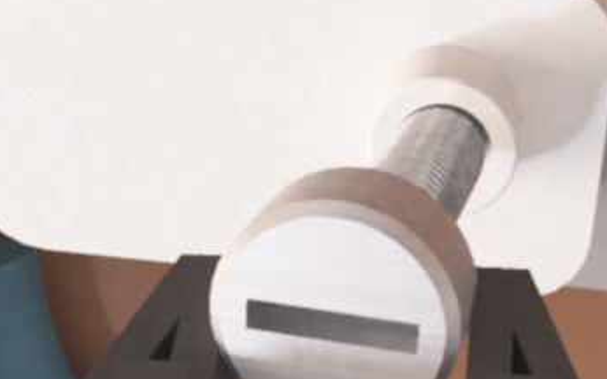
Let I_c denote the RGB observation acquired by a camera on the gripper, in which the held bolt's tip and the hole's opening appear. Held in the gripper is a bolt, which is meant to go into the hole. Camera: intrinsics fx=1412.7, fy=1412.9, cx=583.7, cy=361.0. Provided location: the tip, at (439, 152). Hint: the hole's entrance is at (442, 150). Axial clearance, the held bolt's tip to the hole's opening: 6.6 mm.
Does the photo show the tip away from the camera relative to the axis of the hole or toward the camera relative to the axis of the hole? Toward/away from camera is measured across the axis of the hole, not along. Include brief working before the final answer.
Tip at (439, 152), hole at (442, 150)
Gap along the axis ≈ 6.6 mm
Pushed straight in, it lands at (444, 129)
Its miss has a component of 20.9 px toward the camera
Scale that way ≈ 8.59 px/mm
Offset = 20.9 / 8.59 = 2.4 mm
Answer: Toward
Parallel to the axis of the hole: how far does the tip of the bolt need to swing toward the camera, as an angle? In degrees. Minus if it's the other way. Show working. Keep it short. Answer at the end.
Tip at (439, 152)
30 mm back along its center line: (380, 248)
If it were straight, that would be at (415, 283)
The difference has a component of 26.5 px toward the camera
At about 10.39 px/mm, that's 26.5 / 10.39 = 2.6 mm
Its back end leans asin(2.6 / 30) = 5° that way, so its tip points away from the camera
Answer: 5
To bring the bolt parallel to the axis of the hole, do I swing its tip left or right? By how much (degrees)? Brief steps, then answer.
Tip at (439, 152)
30 mm back along its center line: (380, 248)
If it were straight, that would be at (415, 283)
The difference has a component of 40.8 px left
At about 11.77 px/mm, that's 40.8 / 11.77 = 3.5 mm
Its back end leans asin(3.5 / 30) = 7° that way, so its tip points right
Answer: Left, 7 degrees
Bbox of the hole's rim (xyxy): [393, 103, 492, 196]
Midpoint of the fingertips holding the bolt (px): (359, 281)
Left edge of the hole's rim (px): (393, 141)
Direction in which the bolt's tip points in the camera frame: [0.08, -0.41, 0.91]
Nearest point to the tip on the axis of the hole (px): (438, 174)
